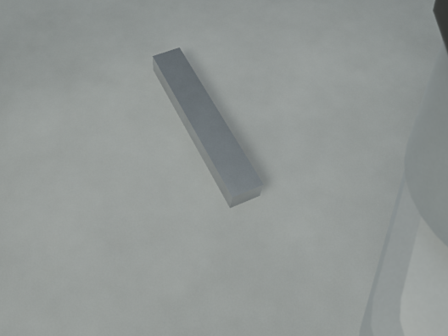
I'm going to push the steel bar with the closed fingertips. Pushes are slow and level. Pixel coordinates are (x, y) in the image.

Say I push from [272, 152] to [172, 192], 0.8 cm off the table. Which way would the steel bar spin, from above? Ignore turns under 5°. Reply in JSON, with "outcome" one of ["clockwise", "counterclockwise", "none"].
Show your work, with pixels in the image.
In the image, it goes mostly left.
The center of mass is at [202, 121].
The push's line passes below the center of mass.
Pushing left, below the center of mass, turns it clockwise.
Answer: {"outcome": "clockwise"}
